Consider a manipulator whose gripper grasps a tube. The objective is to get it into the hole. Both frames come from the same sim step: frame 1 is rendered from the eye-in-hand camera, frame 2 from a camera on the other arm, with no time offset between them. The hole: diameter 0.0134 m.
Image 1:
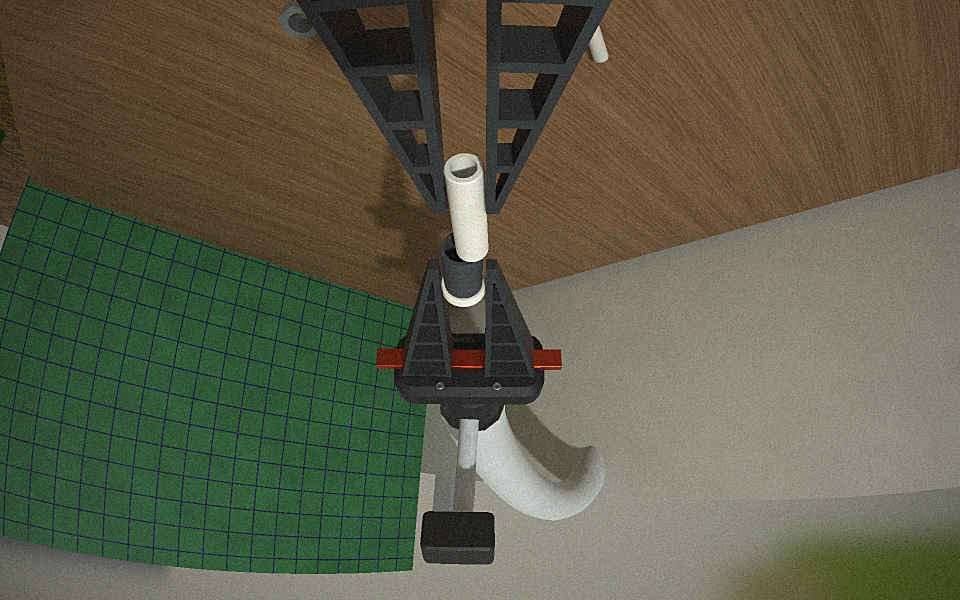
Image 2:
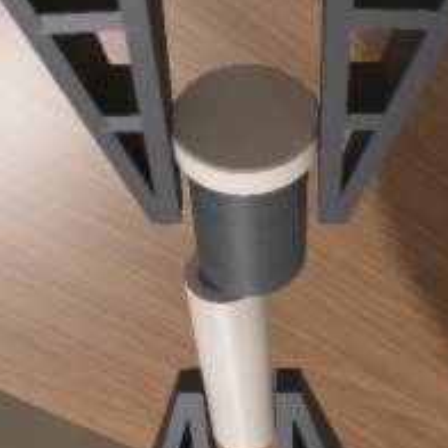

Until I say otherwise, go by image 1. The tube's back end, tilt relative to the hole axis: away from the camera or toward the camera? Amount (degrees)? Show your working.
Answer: Tip at [472, 247]
30 mm back along its center line: [467, 201]
If it were straight, that would be at [470, 197]
The difference has a component of 4.3 px toward the camera
At about 2.27 px/mm, that's 4.3 / 2.27 = 1.9 mm
Its back end leans asin(1.9 / 30) = 4° that way, so its tip points away from the camera
So: 4 degrees toward
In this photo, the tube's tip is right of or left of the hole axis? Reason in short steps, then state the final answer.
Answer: Tip at [472, 247], hole at [461, 247]
Gap along the axis ≈ 2.8 mm
Pushed straight in, it lands at [472, 251]
Its miss has a component of 10.8 px right
Scale that way ≈ 2.56 px/mm
Offset = 10.8 / 2.56 = 4.2 mm
So: right
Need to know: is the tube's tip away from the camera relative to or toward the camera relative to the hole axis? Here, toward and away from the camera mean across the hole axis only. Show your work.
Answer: Image 1: tip at [472, 247], hole at [461, 247]
Image 2: tip at [224, 271], hole at [251, 251]
Let g be the gap along the axis, d the offset away from image 1's camera, and s the offset to the right in image 1
s ≈ 4.2 mm
In image 1 it looks -0.3 mm out along the axis: 0.57 g + 0.82 d - 0.02 s = -0.3
In image 2 it looks 2.9 mm out along the axis: 0.58 g - 0.81 d - 0.1 s = 2.9
Solving: g = 2.7 mm, d = -2.2 mm
So: toward
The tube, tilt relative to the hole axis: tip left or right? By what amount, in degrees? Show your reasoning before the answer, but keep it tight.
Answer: Tip at [472, 247]
30 mm back along its center line: [467, 201]
If it were straight, that would be at [470, 197]
The difference has a component of 3.5 px left
At about 3.0 px/mm, that's 3.5 / 3.0 = 1.2 mm
Its back end leans asin(1.2 / 30) = 2° that way, so its tip points right
So: 2 degrees right
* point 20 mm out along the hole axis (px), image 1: [459, 216]
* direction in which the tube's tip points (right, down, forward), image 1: [0.04, 0.42, 0.91]
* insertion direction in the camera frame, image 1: [0.00, 0.48, 0.88]
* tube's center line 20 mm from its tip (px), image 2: [234, 343]
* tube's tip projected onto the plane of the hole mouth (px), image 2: [223, 261]
